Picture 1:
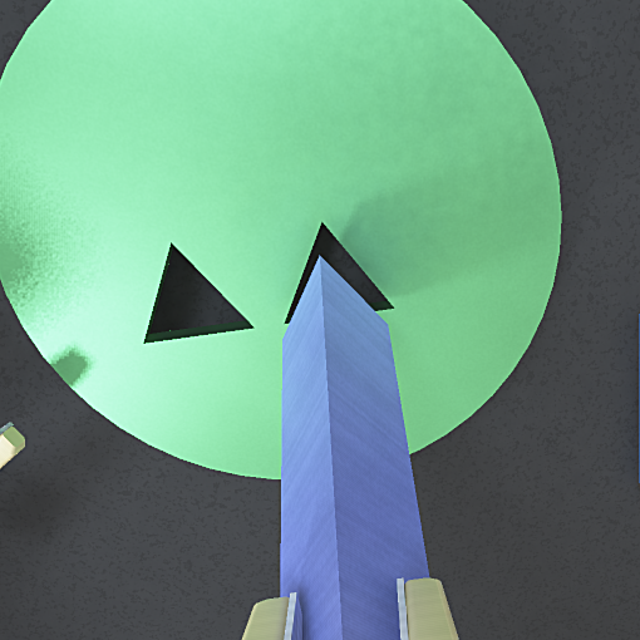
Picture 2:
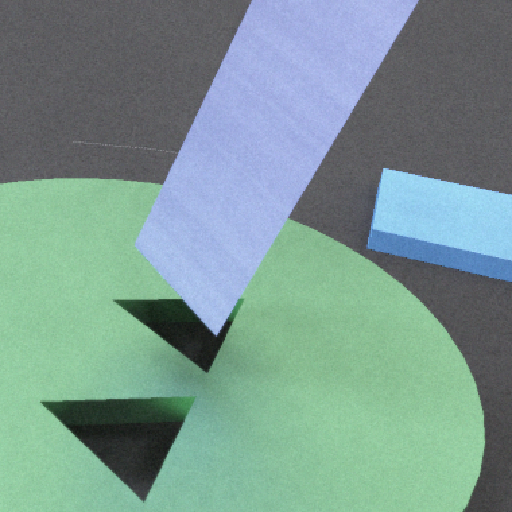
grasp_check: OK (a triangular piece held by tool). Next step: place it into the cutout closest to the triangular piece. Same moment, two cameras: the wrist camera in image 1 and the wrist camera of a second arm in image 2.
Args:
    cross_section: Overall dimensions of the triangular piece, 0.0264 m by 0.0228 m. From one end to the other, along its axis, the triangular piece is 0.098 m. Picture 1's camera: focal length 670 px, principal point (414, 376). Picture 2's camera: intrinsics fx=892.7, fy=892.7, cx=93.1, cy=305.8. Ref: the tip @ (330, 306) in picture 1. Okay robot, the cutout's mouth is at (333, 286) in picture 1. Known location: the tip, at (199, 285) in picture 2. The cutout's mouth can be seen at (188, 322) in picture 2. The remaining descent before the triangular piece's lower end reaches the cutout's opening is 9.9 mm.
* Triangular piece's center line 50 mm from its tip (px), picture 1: (342, 471)
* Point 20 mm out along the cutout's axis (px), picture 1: (332, 318)
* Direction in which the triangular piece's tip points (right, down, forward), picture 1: [-0.13, -0.70, 0.70]
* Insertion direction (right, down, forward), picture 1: [-0.09, -0.48, 0.87]
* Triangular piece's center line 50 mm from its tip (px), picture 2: (324, 61)
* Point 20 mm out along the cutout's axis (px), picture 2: (202, 238)
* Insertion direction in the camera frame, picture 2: [-0.08, 0.82, 0.57]
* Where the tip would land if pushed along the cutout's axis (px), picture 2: (192, 325)
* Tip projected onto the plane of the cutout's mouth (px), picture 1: (331, 291)

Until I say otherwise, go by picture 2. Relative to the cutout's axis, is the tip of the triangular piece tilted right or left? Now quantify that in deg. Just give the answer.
Left, 16°

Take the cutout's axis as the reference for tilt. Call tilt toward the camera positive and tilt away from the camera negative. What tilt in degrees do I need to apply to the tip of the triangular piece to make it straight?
+2°

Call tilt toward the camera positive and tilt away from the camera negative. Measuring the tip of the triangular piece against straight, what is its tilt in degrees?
-2°

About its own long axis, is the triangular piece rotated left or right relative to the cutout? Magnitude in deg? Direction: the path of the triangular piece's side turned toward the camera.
Left, 1°

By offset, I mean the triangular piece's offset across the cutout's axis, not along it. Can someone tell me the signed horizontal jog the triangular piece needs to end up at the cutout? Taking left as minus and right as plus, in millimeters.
-1.0 mm

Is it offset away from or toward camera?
Toward

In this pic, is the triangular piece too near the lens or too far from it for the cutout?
Too near

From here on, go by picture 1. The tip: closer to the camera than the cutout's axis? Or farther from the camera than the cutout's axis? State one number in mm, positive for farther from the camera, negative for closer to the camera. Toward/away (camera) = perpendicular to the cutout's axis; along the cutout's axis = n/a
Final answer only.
+1.3

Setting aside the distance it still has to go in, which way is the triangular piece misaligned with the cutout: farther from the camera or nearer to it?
Farther
